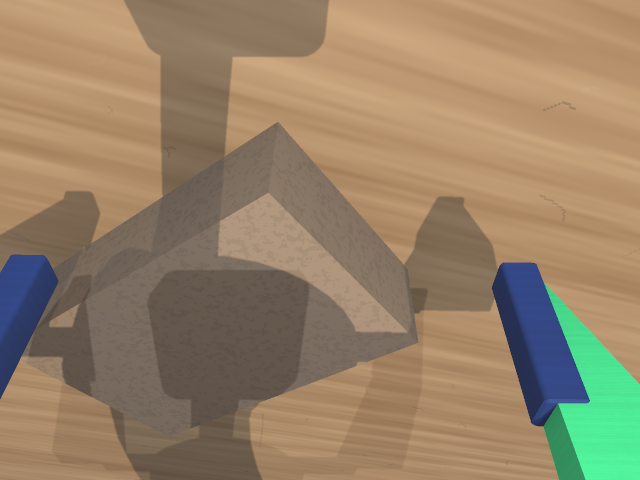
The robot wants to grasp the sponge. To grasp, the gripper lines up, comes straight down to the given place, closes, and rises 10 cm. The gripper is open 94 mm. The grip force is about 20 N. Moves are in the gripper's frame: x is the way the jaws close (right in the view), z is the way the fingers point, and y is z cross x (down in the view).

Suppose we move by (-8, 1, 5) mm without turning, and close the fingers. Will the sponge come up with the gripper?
No.

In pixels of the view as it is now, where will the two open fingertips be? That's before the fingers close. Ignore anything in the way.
(26, 255) and (451, 262)

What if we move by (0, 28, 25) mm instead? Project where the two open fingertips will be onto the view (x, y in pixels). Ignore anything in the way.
(121, 272) and (451, 277)

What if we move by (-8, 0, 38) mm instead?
(79, 162) and (433, 167)

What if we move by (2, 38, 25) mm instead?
(134, 295) and (451, 300)
